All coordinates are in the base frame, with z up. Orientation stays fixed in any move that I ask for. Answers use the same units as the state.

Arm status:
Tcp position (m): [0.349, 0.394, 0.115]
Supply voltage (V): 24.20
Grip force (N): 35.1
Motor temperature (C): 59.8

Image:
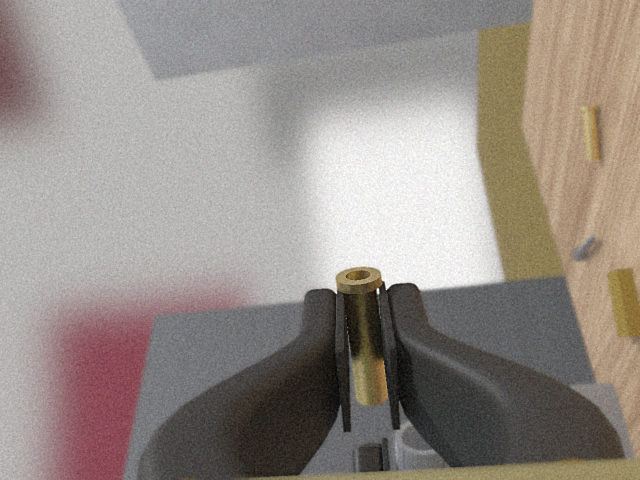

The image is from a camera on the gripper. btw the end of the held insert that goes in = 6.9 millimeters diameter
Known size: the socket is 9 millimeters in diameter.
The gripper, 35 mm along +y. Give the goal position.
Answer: [0.349, 0.429, 0.115]
